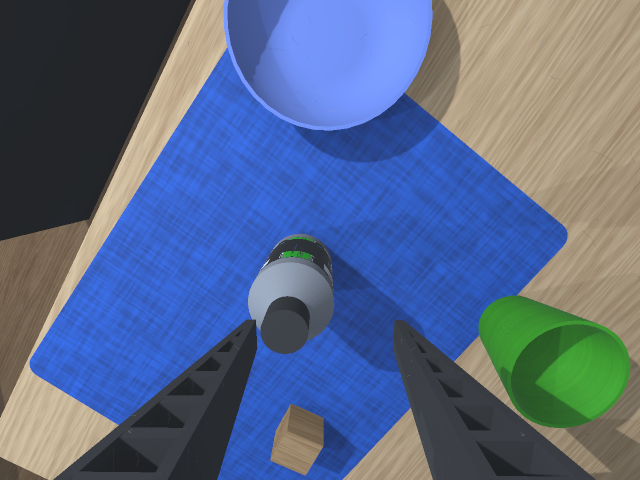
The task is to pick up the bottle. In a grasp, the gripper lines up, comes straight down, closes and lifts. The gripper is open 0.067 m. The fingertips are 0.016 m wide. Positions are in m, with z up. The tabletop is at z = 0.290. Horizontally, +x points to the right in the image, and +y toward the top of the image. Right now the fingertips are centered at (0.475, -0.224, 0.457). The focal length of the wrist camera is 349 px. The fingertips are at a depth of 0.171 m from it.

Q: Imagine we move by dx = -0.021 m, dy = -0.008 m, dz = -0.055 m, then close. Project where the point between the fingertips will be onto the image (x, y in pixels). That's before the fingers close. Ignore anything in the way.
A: (292, 304)

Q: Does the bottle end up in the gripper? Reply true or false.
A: true

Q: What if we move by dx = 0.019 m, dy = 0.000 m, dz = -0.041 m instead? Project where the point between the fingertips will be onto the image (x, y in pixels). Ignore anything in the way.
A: (356, 302)

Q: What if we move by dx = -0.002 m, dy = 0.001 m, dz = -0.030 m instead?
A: (321, 307)

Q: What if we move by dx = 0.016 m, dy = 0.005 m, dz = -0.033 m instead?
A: (352, 299)

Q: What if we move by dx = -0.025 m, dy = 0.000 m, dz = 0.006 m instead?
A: (271, 340)

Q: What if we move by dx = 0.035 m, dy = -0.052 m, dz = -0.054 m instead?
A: (376, 366)

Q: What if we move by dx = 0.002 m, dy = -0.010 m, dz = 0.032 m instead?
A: (330, 395)

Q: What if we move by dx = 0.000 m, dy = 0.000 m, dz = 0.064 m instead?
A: (324, 434)

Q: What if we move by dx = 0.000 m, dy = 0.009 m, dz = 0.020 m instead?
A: (325, 338)
